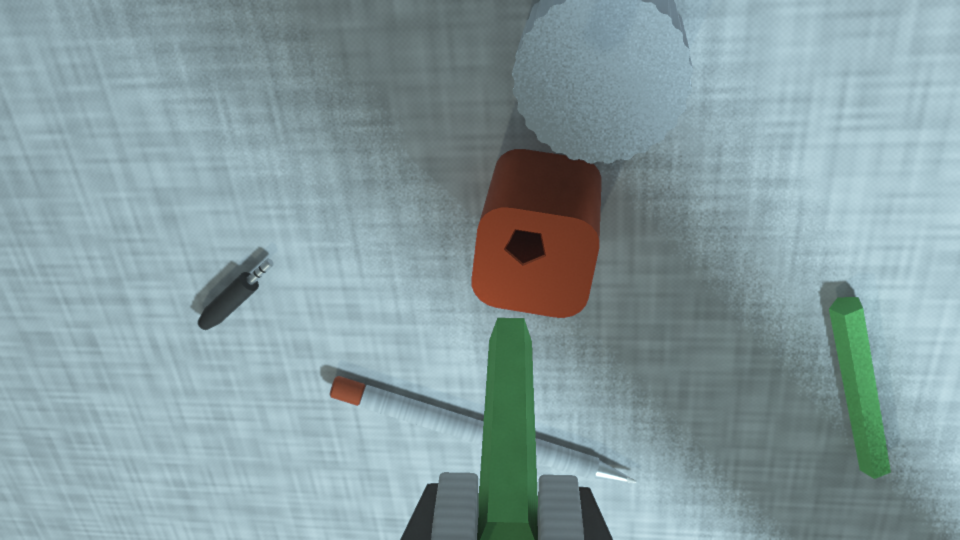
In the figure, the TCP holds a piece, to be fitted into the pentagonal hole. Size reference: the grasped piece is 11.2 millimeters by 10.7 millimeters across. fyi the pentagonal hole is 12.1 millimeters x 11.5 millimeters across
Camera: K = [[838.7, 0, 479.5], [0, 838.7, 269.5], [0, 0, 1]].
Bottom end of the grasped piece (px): [510, 334]
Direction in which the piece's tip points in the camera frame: [0.04, -0.38, 0.92]
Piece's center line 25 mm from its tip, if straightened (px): [499, 397]
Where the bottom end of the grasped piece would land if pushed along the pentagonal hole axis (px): [526, 247]
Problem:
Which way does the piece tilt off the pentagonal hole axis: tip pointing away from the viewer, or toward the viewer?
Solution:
Away
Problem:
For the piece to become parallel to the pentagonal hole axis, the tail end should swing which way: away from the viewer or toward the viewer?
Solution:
Away
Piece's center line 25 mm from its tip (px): [509, 382]
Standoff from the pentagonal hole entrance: 45 mm
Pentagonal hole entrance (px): [525, 246]
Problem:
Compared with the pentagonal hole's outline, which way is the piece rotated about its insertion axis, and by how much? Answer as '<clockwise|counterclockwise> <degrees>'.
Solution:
counterclockwise 7
